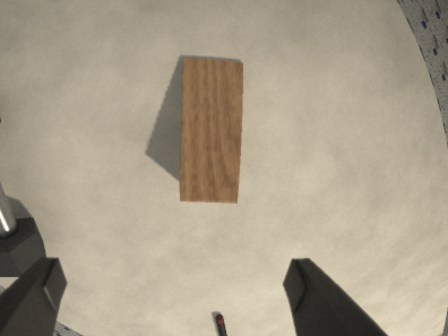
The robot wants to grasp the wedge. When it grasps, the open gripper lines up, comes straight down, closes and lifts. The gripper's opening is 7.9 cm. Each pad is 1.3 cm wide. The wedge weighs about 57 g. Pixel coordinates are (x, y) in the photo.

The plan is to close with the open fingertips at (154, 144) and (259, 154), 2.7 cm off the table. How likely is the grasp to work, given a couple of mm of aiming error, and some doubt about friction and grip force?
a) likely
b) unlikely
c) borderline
c
